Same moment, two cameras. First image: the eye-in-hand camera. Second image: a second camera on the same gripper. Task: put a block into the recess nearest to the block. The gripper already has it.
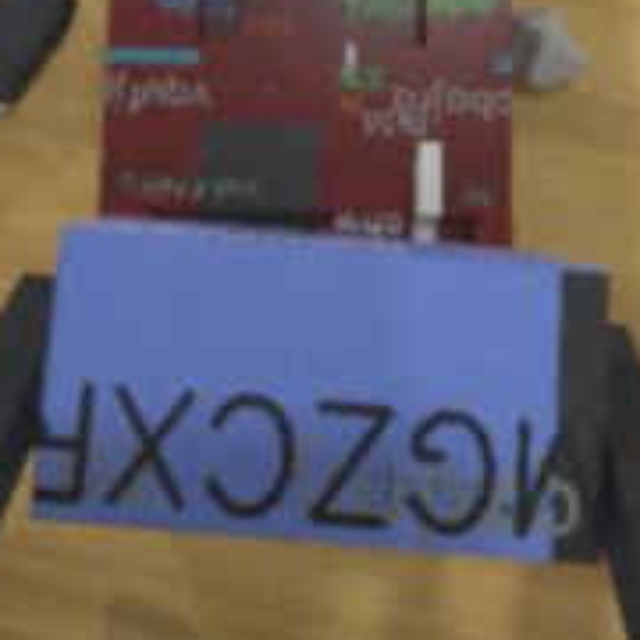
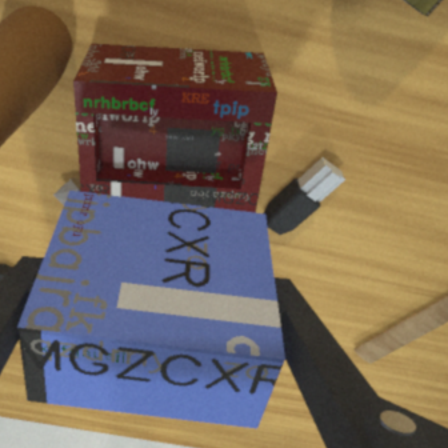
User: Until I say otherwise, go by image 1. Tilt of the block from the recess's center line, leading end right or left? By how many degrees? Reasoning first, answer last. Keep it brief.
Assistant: Leading end at (309, 338)
30 mm back along its center line: (319, 371)
If it were straight, that would be at (309, 379)
The difference has a component of 10.3 px right
At about 9.85 px/mm, that's 10.3 / 9.85 = 1.0 mm
Its tail end leans asin(1.0 / 30) = 2° that way, so its leading end points left
Answer: left, 2°

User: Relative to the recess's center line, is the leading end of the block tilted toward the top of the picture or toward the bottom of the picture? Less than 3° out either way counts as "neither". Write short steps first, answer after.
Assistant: Leading end at (309, 338)
30 mm back along its center line: (319, 371)
If it were straight, that would be at (309, 379)
The difference has a component of 8.6 px toward the top of the picture
At about 10.35 px/mm, that's 8.6 / 10.35 = 0.8 mm
Its tail end leans asin(0.8 / 30) = 2° that way, so its leading end points toward the bottom of the picture
Answer: neither

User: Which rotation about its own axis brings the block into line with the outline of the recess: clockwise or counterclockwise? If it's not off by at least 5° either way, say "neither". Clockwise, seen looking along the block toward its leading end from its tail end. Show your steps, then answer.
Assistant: Across its leading end, its midline runs from (106, 322) to (512, 355)
Matched to the recess, that would run from (105, 334) to (512, 343)
So it's rolled about 3° clockwise
Answer: neither
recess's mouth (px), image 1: (306, 300)
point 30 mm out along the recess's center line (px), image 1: (305, 324)
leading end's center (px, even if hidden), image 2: (163, 237)
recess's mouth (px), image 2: (170, 153)
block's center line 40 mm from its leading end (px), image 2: (148, 363)
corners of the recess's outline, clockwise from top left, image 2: (92, 113), (251, 122), (240, 189), (96, 181)
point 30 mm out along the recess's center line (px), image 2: (167, 204)
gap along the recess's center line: 44.8 mm
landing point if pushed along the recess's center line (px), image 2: (168, 153)
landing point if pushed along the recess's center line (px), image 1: (309, 299)

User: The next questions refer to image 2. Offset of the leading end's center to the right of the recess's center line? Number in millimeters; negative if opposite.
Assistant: -0.5

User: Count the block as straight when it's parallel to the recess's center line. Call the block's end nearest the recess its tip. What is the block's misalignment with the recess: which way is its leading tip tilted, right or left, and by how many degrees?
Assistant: Right, 2 degrees

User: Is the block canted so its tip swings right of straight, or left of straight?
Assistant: Right
